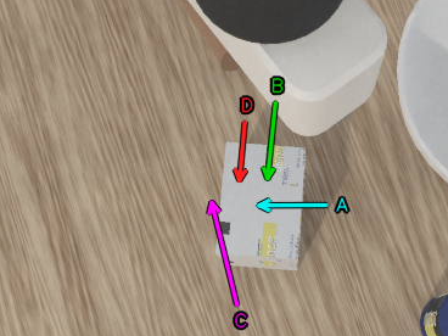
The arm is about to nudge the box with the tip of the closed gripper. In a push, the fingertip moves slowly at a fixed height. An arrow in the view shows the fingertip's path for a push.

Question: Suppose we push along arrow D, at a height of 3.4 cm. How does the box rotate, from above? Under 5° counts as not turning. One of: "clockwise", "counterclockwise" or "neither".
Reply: counterclockwise
